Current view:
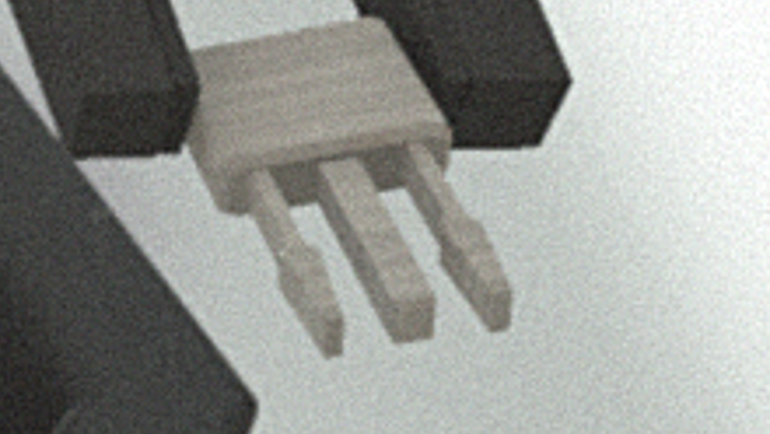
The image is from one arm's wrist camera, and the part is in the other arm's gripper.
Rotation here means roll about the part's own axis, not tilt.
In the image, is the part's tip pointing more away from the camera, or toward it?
toward
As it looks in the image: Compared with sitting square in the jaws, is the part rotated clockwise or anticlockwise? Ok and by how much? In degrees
10 degrees anticlockwise
